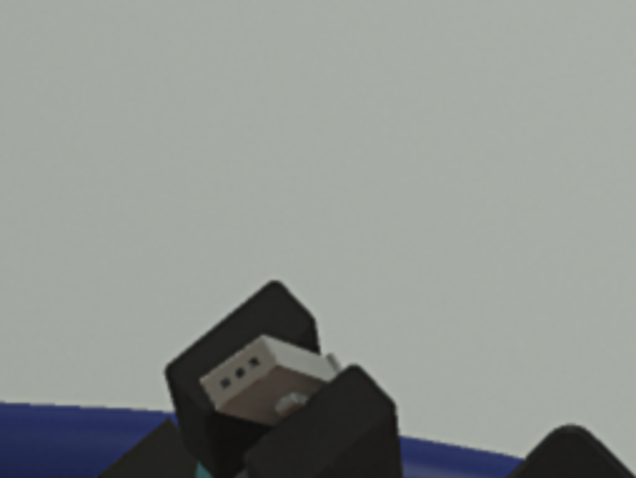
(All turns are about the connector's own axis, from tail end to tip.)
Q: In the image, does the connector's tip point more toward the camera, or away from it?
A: Toward
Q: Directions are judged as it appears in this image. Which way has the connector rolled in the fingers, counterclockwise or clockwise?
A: Clockwise
